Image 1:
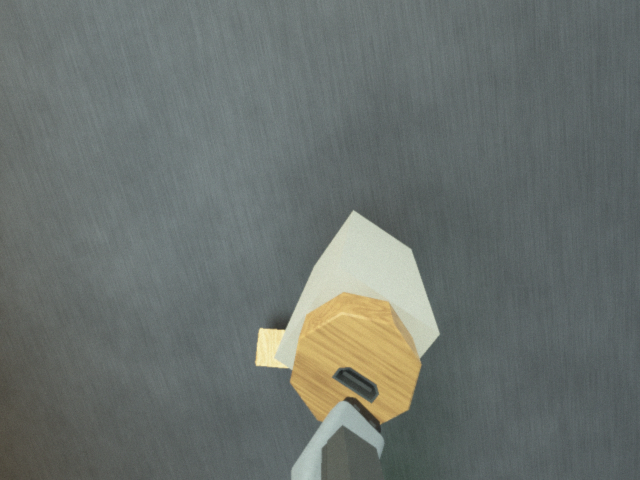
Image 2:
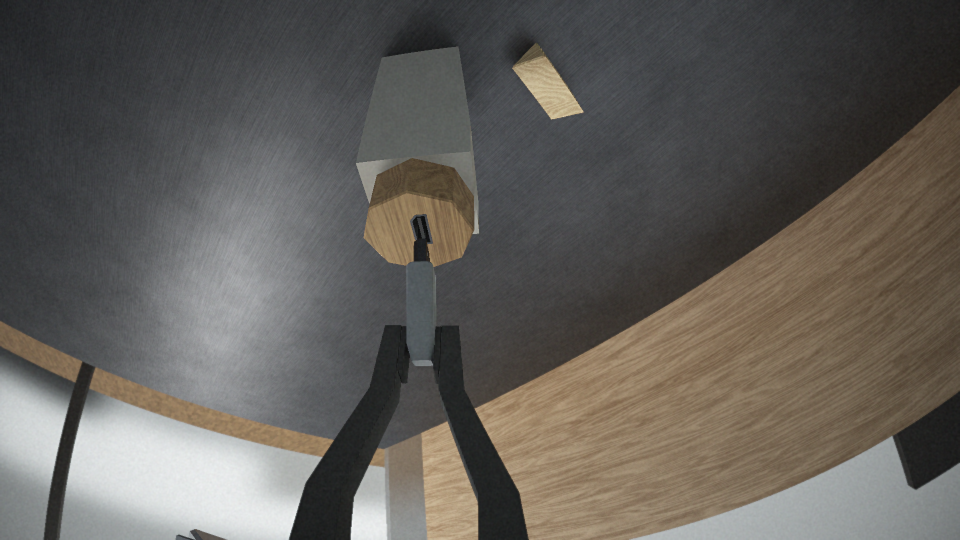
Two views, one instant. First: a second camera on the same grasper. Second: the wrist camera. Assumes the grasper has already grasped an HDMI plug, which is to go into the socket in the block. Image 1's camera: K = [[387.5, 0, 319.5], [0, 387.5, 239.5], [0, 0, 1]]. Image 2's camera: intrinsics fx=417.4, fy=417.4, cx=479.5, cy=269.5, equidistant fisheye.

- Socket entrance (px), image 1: (357, 383)
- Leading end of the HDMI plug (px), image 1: (363, 413)
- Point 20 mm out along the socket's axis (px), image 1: (357, 422)
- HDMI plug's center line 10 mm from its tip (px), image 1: (355, 430)
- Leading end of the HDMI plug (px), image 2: (421, 246)
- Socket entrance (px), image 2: (421, 229)
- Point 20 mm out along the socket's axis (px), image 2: (417, 270)
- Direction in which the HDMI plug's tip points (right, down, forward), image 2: [-0.05, -0.92, 0.38]
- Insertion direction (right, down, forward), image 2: [-0.02, -0.78, 0.63]
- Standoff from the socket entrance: 11.7 mm
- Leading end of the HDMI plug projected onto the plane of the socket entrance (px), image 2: (423, 223)
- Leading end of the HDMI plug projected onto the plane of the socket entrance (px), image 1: (362, 391)
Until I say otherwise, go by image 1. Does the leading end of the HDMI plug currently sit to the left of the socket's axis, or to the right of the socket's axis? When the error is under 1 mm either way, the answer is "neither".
Right
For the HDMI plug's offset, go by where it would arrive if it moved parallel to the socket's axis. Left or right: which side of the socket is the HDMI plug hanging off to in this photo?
right
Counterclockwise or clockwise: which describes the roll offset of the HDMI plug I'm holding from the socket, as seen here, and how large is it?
Clockwise, 5°.
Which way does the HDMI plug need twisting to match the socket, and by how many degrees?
Counterclockwise, 5°
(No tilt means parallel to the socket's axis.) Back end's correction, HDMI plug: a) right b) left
a
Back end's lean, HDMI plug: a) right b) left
b
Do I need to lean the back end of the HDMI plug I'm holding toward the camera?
No.
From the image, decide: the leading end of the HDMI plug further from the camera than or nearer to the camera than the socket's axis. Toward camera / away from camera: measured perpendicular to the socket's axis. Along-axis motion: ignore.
Further
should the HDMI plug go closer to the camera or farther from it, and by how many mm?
closer to the camera, 3.1 mm
